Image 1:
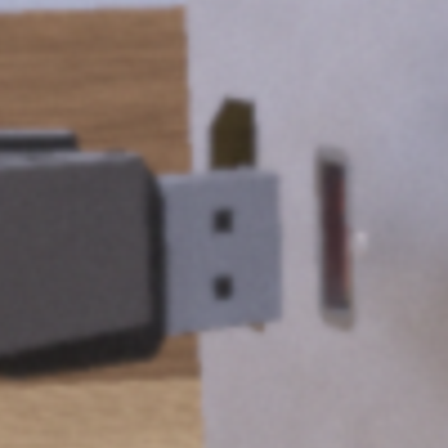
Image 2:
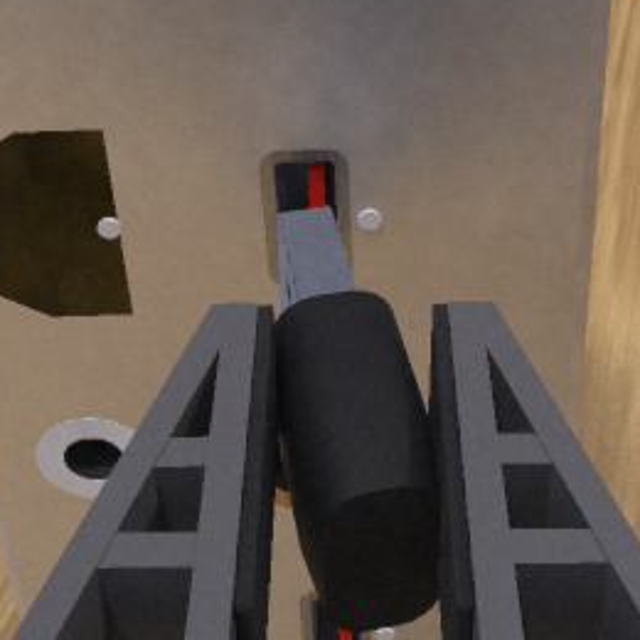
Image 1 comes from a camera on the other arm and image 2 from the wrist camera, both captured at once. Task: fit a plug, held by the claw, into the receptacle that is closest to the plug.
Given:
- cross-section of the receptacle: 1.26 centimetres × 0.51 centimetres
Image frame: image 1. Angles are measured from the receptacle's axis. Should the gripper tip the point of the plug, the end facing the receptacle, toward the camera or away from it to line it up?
Toward the camera
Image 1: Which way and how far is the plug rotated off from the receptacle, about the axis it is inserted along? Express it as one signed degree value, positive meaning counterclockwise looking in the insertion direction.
-2°
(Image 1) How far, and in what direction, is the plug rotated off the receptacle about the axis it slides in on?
2 degrees clockwise
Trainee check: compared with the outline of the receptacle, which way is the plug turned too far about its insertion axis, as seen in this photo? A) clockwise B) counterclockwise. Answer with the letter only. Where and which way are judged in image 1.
A
